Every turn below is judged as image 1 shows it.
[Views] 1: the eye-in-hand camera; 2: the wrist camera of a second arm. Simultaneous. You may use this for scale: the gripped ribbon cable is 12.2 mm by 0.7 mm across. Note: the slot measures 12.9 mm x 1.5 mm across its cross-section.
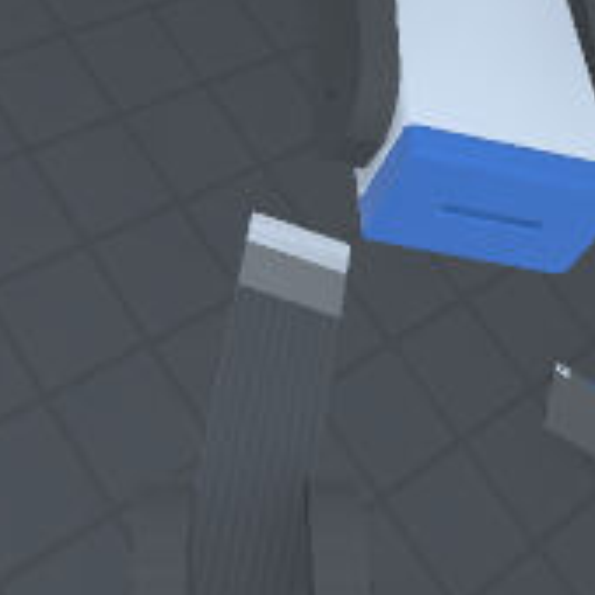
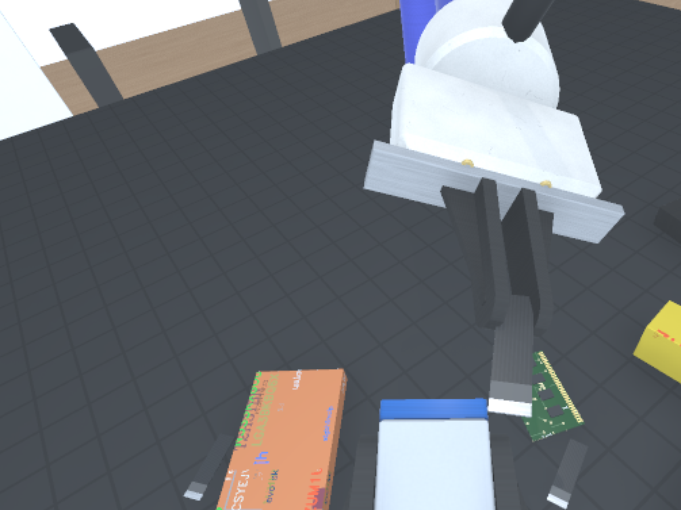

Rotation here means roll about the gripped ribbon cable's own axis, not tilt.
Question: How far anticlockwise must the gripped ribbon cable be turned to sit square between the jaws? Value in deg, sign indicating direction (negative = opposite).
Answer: 19.4

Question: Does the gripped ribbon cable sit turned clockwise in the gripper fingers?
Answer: yes
